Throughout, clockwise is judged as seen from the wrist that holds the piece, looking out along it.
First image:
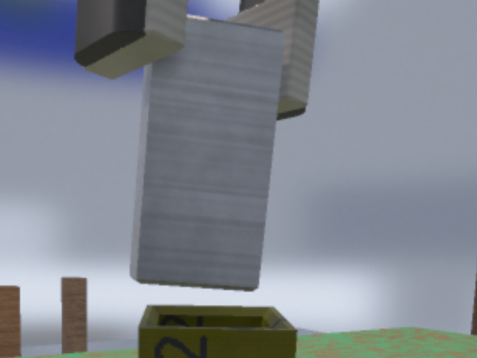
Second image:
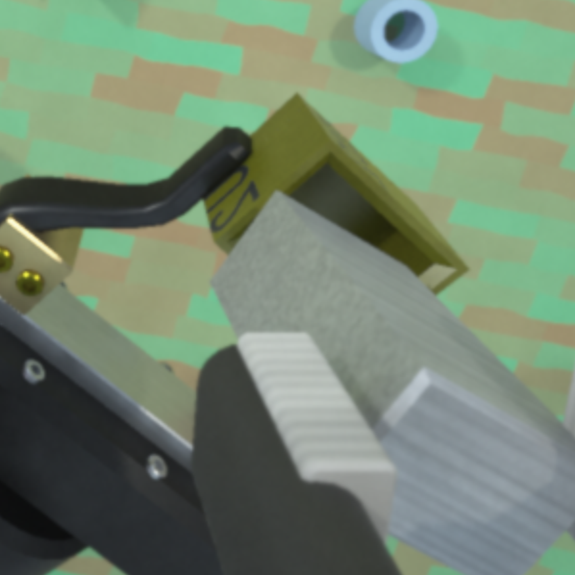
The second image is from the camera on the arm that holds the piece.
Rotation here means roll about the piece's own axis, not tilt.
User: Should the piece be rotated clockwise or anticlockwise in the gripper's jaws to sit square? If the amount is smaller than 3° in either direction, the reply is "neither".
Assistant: Anticlockwise
